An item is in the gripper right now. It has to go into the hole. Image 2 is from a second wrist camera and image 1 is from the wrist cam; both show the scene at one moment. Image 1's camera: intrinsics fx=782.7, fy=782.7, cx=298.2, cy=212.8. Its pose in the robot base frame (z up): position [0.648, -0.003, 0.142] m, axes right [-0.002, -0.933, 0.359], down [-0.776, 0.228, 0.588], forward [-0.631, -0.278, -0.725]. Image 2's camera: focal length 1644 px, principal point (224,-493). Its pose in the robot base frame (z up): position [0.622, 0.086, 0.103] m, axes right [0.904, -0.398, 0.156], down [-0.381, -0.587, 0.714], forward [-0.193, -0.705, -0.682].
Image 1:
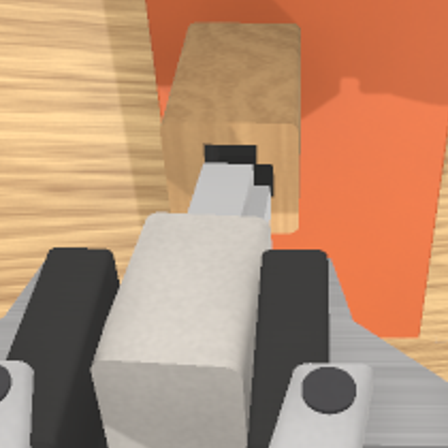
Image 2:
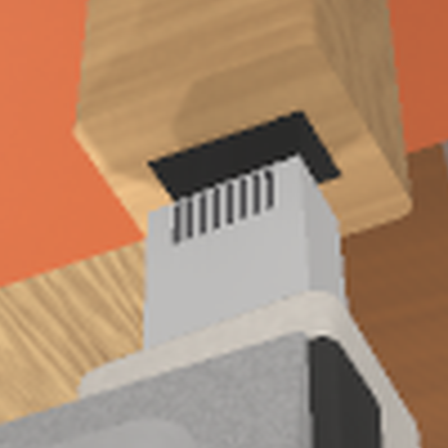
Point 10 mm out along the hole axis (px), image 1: (226,226)
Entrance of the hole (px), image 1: (232,180)
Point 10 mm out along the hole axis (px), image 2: (246,290)
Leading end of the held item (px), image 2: (242,214)

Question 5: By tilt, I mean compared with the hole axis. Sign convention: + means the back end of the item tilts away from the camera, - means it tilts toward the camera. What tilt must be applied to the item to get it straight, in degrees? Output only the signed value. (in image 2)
+4

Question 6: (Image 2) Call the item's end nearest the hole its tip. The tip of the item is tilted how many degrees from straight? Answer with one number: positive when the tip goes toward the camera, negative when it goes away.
-4°
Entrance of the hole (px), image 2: (245,169)

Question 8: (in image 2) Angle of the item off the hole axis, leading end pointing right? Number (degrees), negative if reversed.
-1
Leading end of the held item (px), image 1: (230,198)

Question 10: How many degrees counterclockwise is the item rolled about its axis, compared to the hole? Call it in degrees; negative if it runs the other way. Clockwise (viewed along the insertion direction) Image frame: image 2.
0
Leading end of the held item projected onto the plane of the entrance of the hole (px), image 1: (233,182)
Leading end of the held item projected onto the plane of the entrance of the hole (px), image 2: (242,171)
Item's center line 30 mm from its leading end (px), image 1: (189,360)
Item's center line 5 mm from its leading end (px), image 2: (244,271)
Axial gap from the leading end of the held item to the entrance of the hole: 3.7 mm

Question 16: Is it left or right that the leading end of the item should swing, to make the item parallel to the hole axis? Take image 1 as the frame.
Left

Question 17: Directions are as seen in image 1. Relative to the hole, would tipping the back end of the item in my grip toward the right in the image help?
Yes

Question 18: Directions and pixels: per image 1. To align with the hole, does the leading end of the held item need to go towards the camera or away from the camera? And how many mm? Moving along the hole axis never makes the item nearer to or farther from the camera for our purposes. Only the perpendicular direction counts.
Towards, 0.2 mm

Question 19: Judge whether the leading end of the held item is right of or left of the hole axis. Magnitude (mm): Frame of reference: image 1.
Right, 0.1 mm
